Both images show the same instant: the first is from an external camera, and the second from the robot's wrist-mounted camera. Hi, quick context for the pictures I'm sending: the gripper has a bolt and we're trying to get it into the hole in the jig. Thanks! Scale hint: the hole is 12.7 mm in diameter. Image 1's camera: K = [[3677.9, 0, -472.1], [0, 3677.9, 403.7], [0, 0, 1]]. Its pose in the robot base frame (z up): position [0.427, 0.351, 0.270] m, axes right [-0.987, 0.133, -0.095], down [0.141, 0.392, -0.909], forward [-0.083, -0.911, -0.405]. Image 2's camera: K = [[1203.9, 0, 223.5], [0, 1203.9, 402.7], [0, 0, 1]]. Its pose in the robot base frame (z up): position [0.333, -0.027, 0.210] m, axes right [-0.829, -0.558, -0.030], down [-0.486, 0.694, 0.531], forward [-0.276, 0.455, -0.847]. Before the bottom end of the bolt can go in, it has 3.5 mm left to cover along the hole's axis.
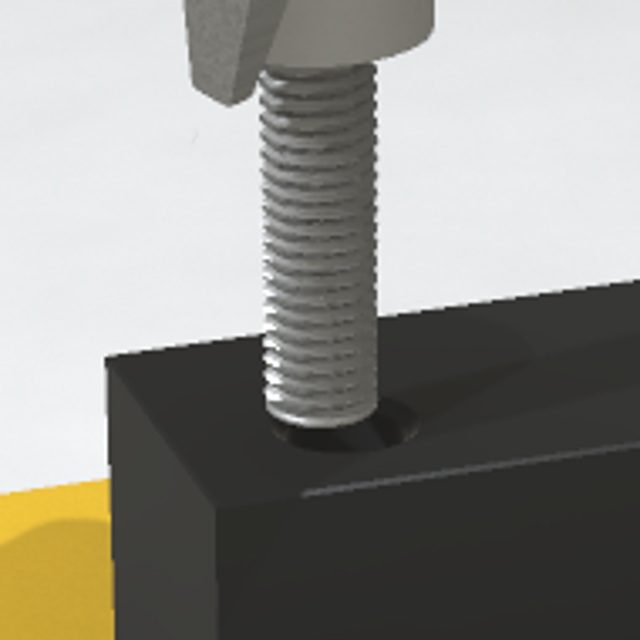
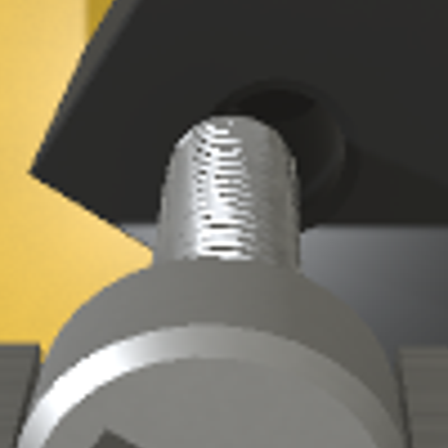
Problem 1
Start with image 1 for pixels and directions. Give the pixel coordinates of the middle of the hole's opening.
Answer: x=345, y=422

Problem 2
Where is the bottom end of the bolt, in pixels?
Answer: x=321, y=406

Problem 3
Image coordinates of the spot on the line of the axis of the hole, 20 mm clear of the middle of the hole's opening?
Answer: x=344, y=248

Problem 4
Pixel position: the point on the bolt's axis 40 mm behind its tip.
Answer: x=318, y=46

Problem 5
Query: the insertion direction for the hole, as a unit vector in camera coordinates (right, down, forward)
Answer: [0.10, 0.91, 0.41]

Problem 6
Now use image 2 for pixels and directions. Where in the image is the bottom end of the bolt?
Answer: x=232, y=174

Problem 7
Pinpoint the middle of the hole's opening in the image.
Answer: x=277, y=160

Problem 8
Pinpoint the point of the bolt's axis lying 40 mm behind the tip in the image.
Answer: x=217, y=405

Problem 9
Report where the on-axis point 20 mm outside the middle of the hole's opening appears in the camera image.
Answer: x=279, y=249

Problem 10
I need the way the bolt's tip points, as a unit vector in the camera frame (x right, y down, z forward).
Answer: [0.03, -0.53, 0.85]

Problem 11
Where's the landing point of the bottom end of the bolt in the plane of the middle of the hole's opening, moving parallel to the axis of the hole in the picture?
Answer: x=233, y=161

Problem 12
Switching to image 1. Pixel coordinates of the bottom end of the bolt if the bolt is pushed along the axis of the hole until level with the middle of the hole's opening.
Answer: x=321, y=436

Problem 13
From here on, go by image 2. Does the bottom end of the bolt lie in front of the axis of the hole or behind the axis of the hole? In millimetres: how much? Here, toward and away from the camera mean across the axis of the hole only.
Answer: Behind, 0.1 mm

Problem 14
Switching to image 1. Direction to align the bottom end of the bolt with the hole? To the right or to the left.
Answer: Right

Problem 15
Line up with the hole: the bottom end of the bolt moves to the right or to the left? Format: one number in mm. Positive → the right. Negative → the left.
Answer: 2.5
